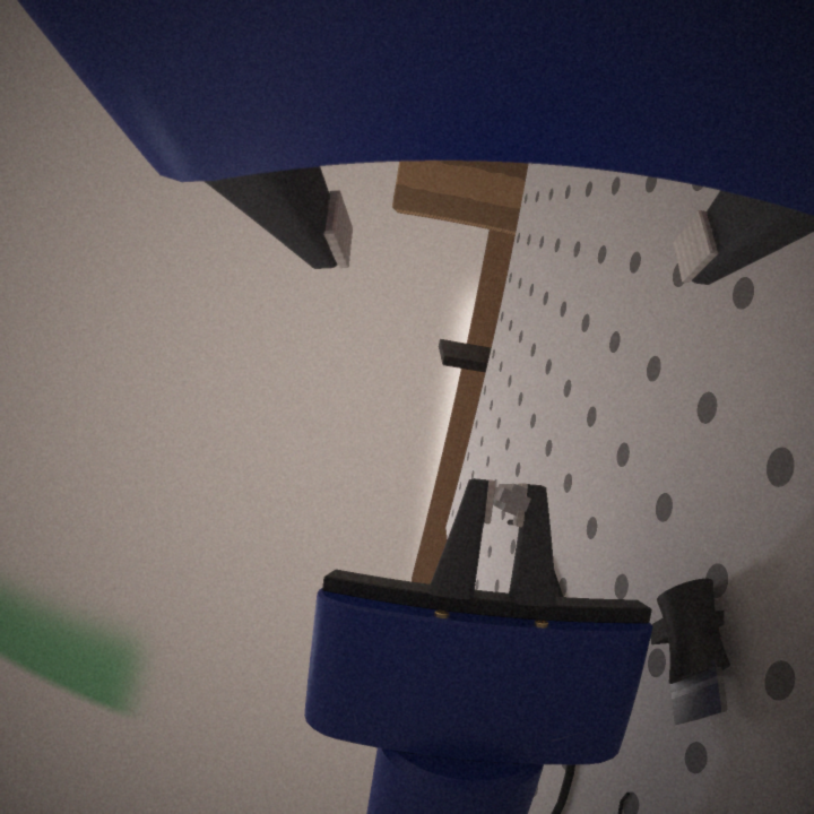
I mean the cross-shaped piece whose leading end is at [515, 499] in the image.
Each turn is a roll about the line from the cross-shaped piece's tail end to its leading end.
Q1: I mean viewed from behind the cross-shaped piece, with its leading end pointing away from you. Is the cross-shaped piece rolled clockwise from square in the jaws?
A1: No
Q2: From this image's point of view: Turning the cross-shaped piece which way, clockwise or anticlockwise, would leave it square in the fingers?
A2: Anticlockwise
